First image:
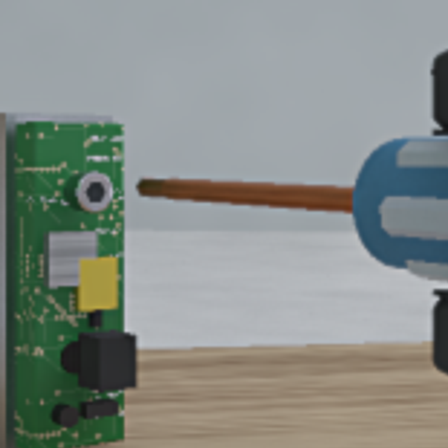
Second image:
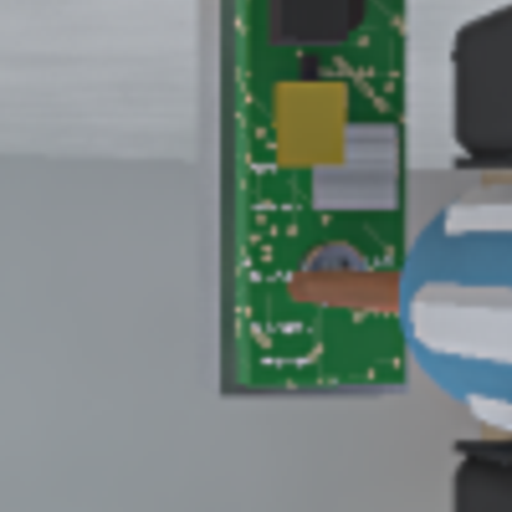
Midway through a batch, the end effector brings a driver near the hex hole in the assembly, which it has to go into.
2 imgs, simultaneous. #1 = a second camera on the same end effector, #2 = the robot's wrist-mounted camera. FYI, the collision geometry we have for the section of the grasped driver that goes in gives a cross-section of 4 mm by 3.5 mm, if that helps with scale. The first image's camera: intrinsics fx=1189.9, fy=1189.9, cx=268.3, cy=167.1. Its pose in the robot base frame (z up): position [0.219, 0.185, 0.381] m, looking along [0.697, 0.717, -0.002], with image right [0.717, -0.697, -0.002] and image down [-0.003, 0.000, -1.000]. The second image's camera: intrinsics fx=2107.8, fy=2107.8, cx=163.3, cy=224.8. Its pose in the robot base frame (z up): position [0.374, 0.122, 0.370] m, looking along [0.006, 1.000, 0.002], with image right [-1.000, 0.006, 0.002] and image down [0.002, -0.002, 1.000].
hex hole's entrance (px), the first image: [96, 192]
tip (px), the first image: [144, 187]
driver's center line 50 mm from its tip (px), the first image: [300, 196]
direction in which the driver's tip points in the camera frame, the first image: [-0.57, -0.02, 0.82]
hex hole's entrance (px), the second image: [336, 275]
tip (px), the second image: [302, 286]
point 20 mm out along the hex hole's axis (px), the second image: [374, 279]
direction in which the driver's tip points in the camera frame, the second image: [-0.16, 0.01, 0.99]
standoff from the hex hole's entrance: 8.5 mm
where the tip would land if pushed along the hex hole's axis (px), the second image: [289, 283]
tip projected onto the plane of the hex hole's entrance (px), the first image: [122, 186]
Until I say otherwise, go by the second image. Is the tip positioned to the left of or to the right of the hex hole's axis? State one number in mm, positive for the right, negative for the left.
-5.7
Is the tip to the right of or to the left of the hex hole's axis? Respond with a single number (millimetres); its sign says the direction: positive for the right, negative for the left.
-5.7
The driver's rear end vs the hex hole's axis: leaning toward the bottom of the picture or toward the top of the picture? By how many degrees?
up, 1°
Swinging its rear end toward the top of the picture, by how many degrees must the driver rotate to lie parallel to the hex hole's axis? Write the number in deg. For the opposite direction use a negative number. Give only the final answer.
-1
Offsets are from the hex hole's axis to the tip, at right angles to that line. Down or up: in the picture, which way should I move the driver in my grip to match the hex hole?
up
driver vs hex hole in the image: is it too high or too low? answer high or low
low
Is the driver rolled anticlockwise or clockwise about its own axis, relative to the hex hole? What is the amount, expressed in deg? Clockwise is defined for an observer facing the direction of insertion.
Hard to tell from this view: somewhere between 21° clockwise and 15° anticlockwise. A closer look or another angle would help.
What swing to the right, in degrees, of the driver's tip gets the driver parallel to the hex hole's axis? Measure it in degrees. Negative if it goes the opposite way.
2
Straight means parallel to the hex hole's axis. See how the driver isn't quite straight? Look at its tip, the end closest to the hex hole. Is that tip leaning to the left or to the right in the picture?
Left
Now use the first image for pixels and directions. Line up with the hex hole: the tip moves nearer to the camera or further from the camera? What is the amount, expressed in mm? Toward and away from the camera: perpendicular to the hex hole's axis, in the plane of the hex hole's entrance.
nearer, 5.7 mm
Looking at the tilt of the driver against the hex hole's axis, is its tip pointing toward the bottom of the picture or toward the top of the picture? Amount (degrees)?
up, 1°
